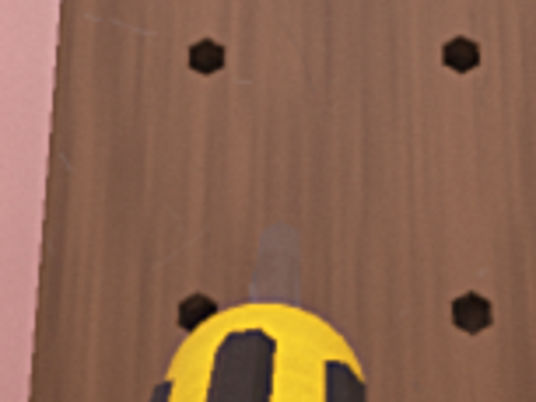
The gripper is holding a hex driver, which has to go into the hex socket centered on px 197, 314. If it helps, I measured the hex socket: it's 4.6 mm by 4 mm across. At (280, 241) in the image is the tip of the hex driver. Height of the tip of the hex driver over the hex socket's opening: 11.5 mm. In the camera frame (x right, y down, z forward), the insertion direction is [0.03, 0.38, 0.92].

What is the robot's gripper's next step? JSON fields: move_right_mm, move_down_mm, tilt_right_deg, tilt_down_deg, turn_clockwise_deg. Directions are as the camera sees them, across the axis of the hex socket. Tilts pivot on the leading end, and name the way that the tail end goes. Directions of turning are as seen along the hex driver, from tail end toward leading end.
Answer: {"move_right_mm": -9.3, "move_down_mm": 4.8, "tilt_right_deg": -1, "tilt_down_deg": -32, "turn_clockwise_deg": 0}
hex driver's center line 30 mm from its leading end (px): (269, 353)
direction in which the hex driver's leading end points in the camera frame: [0.00, -0.16, 0.99]
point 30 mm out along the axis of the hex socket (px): (159, 241)
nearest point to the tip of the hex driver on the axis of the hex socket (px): (184, 290)
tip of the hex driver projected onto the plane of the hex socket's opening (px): (286, 269)
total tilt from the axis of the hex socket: 32°
